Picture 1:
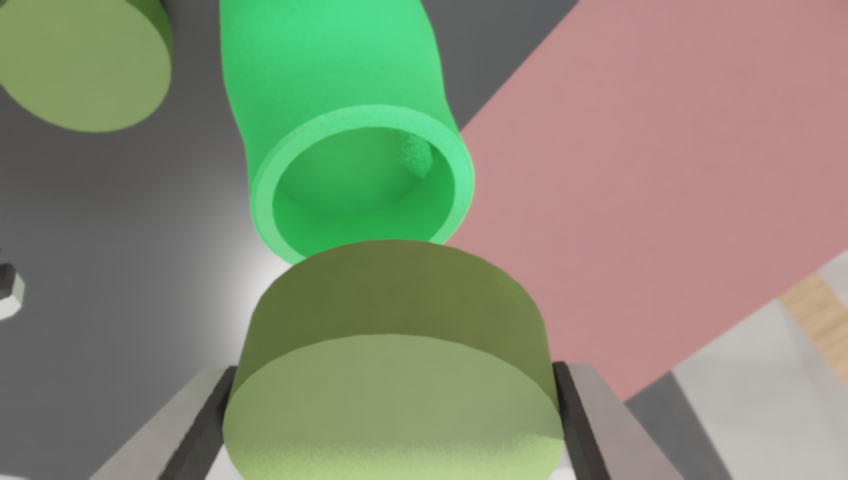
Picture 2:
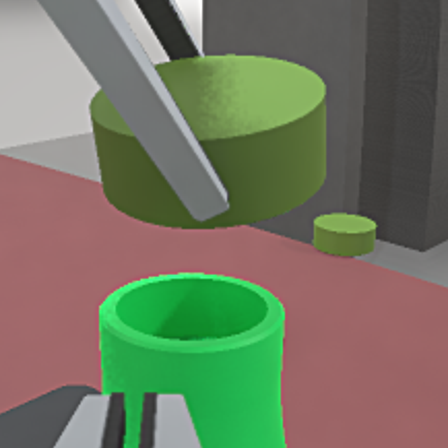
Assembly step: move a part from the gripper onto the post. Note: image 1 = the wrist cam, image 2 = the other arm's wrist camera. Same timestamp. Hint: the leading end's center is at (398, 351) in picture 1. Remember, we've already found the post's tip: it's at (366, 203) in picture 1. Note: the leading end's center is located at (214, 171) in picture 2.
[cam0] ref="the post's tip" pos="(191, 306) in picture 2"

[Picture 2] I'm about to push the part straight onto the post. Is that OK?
No. Swing the part's tail end 5.0° right and 12.9° away from the camera, pivoting on its leading end. Shift the part 4.3 mm left. Then slide it straight on.
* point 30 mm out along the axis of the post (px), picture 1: (400, 340)
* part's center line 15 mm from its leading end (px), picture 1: (394, 438)
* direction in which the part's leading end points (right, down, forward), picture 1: [0.01, -0.64, 0.77]
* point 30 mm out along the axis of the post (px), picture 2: (191, 164)
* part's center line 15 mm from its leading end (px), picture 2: (207, 99)
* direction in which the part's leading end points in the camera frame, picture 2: [0.11, 0.83, 0.55]
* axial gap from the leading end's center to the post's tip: 28.6 mm
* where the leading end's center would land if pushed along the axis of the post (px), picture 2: (212, 307)
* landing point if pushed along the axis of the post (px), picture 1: (366, 222)
